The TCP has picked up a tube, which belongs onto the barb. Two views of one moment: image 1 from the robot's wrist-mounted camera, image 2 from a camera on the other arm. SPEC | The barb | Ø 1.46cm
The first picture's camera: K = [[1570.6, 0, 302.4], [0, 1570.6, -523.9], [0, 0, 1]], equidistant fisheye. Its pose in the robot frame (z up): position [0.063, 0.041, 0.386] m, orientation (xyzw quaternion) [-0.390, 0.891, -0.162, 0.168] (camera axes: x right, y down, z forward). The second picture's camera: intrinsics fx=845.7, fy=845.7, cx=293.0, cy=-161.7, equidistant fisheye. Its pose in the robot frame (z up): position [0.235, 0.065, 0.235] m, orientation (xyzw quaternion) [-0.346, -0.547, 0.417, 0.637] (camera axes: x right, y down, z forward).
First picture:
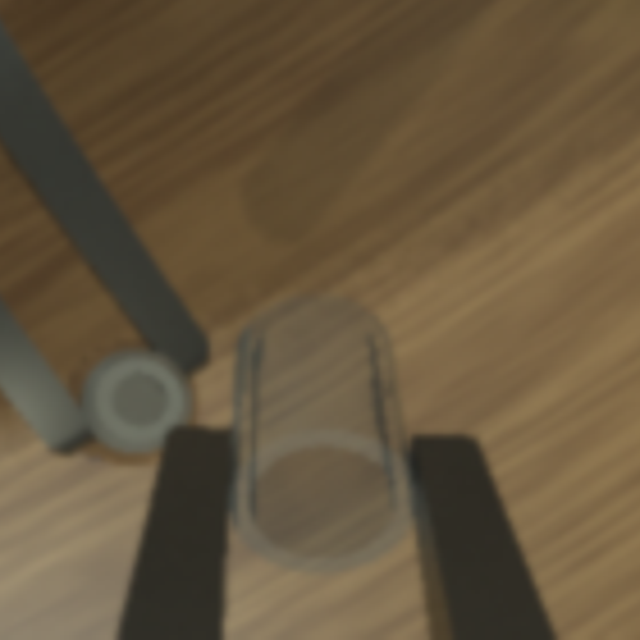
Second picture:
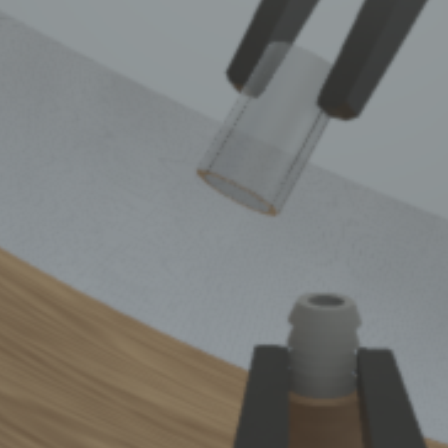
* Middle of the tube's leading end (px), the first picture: (314, 359)
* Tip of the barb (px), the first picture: (139, 400)
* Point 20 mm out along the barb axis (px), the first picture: (149, 395)
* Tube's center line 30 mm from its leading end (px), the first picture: (322, 495)
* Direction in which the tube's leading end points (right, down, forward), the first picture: [-0.02, 0.04, 1.00]
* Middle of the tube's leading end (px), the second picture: (236, 193)
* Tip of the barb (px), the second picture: (326, 301)
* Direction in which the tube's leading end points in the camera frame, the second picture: [-0.45, 0.70, -0.55]
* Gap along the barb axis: 19.8 mm
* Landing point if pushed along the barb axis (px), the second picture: (232, 284)
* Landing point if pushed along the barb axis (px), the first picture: (290, 368)

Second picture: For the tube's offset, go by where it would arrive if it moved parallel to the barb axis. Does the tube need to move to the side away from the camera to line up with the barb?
No

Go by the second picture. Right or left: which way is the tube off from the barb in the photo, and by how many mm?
Left, 18.8 mm

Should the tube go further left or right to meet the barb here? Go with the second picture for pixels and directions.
right

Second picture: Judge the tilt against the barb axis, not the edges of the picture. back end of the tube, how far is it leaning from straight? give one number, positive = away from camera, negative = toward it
+24°

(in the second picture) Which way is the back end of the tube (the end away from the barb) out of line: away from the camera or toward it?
Away from the camera
